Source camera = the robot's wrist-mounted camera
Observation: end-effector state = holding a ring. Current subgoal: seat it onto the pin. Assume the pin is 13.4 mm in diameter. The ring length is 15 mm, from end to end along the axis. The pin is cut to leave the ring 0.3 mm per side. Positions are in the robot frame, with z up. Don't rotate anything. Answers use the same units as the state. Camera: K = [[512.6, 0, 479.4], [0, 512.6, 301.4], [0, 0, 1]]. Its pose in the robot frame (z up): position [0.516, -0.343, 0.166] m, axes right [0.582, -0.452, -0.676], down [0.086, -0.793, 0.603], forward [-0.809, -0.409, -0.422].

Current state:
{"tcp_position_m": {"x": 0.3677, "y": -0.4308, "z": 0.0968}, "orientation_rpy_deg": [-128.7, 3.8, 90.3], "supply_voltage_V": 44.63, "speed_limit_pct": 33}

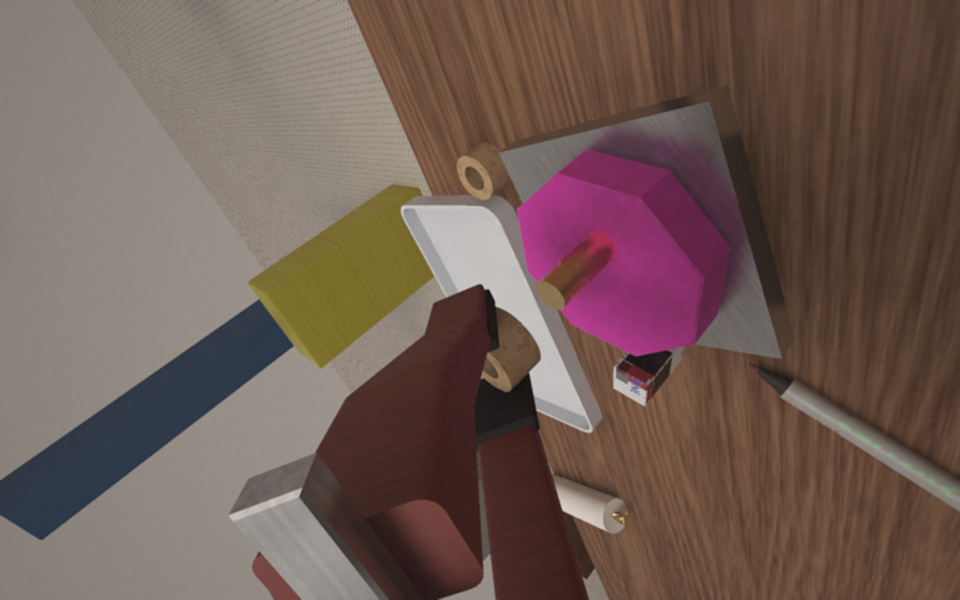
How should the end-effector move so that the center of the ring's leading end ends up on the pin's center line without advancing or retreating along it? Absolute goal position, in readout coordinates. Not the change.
{"x": 0.3659, "y": -0.4308, "z": 0.0968}
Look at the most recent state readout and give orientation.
[-128.7, 3.8, 90.3]
